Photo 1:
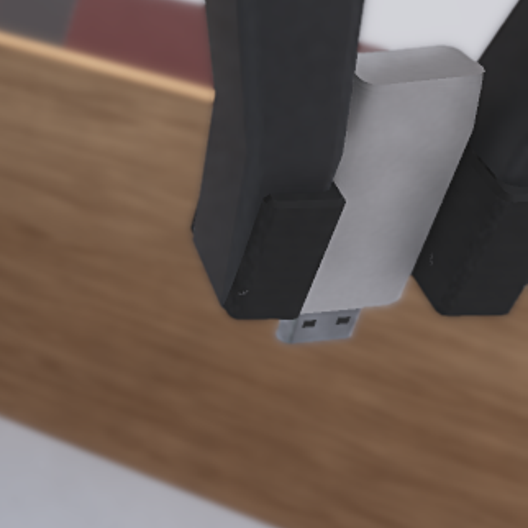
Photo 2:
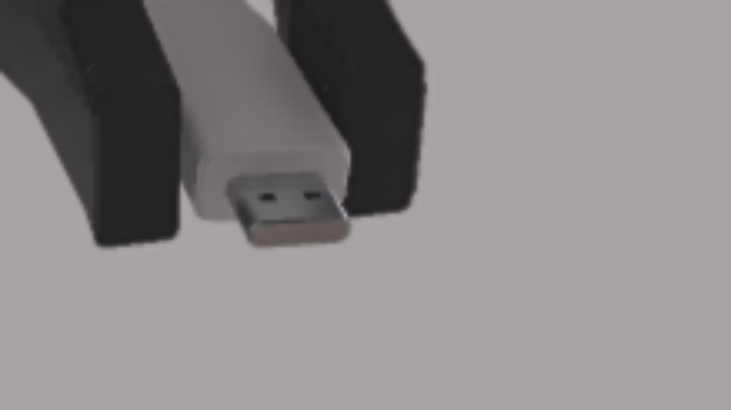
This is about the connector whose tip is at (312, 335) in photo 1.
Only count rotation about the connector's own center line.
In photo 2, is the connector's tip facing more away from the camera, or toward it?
Toward
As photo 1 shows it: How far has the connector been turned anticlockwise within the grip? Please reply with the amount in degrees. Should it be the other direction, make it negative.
+5
